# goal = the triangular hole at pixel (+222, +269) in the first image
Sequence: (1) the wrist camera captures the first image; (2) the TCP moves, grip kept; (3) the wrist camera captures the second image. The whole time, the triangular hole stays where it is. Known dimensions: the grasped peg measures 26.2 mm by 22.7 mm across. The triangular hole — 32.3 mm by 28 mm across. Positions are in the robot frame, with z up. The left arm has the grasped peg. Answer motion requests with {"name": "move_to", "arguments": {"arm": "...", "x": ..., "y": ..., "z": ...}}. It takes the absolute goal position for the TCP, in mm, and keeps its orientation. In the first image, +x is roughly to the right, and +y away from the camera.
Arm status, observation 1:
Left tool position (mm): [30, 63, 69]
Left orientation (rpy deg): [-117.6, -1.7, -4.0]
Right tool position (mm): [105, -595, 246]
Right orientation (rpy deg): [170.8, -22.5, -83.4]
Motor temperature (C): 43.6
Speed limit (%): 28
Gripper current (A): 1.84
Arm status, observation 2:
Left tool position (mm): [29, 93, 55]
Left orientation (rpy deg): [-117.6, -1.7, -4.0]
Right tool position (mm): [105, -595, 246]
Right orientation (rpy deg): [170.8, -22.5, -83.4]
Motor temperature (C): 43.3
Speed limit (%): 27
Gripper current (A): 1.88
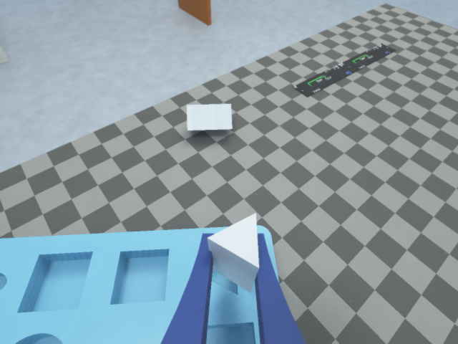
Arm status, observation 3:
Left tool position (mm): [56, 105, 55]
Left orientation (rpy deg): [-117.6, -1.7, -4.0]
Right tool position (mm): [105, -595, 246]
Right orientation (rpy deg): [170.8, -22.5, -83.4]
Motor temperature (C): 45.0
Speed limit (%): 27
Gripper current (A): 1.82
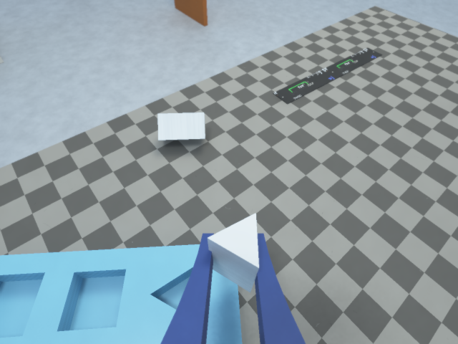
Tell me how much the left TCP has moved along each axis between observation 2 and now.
[27, 12, 0]
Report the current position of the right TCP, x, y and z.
[105, -595, 246]
